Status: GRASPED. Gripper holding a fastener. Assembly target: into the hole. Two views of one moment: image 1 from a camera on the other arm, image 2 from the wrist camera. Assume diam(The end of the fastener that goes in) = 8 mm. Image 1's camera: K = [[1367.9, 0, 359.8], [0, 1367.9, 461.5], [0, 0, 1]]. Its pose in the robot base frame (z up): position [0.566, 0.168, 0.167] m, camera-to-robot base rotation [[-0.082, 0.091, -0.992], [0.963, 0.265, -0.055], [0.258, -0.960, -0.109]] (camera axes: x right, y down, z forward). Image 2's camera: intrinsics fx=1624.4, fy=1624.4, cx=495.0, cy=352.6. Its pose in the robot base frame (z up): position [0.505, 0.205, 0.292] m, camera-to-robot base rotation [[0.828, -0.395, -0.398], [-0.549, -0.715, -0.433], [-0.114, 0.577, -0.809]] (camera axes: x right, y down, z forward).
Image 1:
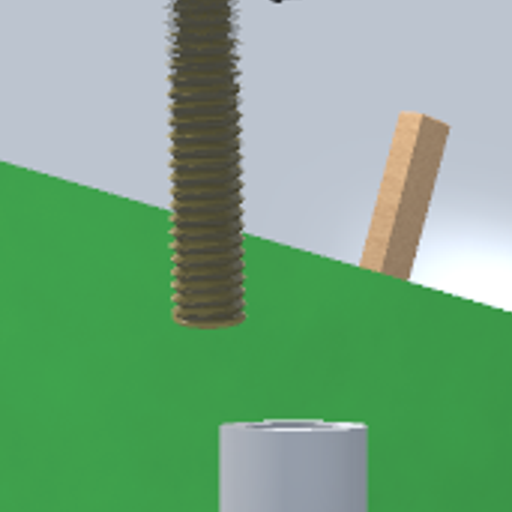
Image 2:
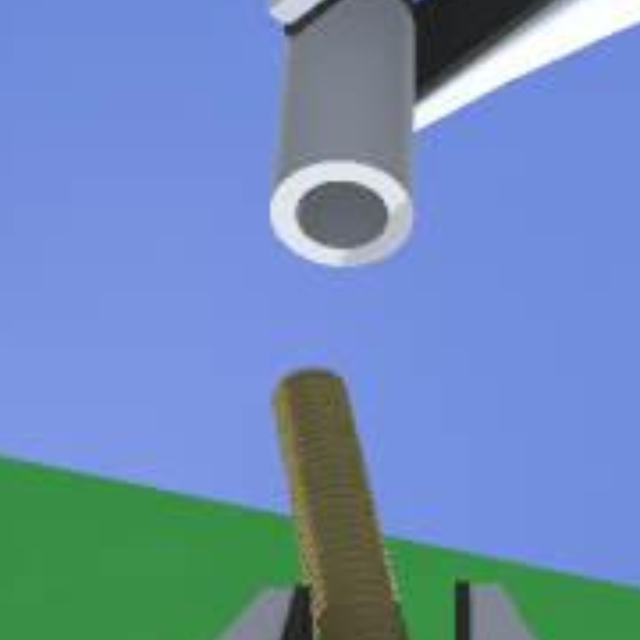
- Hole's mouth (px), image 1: (293, 425)
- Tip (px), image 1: (209, 320)
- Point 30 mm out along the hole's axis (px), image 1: (292, 112)
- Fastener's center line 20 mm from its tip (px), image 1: (205, 127)
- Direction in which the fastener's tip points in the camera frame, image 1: [-0.02, 0.94, 0.34]
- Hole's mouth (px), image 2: (342, 215)
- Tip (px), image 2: (310, 395)
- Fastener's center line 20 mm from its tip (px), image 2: (338, 529)
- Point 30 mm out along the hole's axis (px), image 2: (330, 450)
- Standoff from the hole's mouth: 10.3 mm
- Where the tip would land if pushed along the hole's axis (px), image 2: (314, 322)
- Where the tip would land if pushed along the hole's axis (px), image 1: (210, 417)
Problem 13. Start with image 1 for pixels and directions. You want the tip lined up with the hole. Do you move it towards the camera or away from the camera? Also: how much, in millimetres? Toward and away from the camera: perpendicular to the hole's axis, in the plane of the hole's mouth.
13.5 mm towards
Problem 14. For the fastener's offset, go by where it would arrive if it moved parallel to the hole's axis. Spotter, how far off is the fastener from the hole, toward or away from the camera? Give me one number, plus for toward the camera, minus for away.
-13.5 mm
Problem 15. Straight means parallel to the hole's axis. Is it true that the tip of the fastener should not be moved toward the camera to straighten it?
No
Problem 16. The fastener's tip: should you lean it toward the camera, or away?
toward
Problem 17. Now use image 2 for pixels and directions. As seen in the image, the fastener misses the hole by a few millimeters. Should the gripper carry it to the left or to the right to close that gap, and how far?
To the right, 2.2 mm
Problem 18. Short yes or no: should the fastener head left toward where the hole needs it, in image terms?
No
